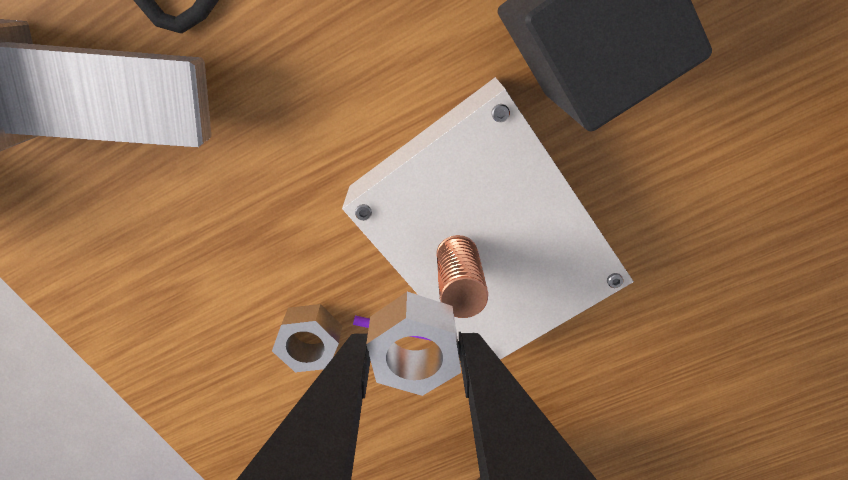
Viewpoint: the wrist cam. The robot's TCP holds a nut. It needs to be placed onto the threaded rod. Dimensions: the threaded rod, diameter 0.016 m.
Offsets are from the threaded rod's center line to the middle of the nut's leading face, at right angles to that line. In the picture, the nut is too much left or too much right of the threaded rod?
Too much left
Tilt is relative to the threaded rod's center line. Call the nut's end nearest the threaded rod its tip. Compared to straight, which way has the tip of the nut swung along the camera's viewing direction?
Toward the camera
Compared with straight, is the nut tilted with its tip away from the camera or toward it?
It's tilted with its tip toward the camera.
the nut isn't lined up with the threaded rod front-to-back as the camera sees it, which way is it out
back, away from the camera
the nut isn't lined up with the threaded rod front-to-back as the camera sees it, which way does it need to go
forward, toward the camera
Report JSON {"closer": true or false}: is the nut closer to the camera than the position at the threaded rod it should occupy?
{"closer": false}
